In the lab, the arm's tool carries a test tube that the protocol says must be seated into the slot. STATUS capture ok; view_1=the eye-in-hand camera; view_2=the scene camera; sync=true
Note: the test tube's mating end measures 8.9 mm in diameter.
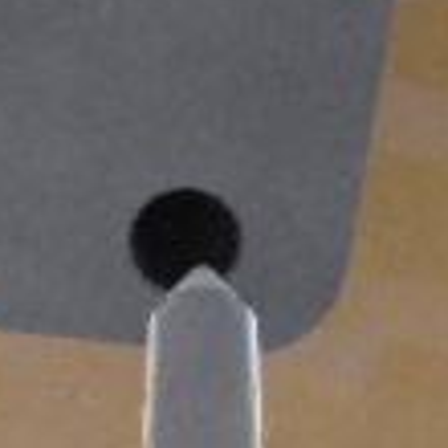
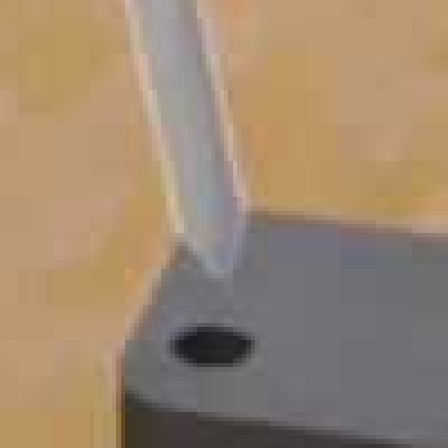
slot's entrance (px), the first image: [185, 243]
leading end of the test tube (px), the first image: [202, 277]
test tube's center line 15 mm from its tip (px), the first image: [202, 383]
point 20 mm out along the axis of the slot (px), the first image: [188, 333]
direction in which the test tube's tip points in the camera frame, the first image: [0.00, -0.65, 0.76]
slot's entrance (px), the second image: [212, 344]
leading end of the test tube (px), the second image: [223, 273]
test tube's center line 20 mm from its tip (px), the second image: [193, 135]
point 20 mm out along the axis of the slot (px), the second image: [213, 211]
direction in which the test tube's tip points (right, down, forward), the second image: [0.25, 0.82, 0.51]
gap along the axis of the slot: 11.7 mm
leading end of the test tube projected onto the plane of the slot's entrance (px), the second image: [222, 351]
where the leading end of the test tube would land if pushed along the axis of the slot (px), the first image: [200, 228]
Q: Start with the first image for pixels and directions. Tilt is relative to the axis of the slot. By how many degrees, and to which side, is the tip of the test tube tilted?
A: 1.6° to the right
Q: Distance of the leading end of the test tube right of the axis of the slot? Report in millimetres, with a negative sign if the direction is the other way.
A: 1.4
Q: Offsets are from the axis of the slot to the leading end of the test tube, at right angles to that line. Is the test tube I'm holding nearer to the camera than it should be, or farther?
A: It's nearer than it should be.
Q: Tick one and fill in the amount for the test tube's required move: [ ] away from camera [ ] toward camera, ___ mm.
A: Away from camera, 1.4 mm
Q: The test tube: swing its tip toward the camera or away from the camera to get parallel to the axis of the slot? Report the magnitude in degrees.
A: away, 11.0°
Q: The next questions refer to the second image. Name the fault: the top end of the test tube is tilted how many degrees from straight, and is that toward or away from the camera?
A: 2.6 degrees away from the camera
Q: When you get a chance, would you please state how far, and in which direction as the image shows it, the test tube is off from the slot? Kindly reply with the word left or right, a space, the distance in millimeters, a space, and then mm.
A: right 1.2 mm
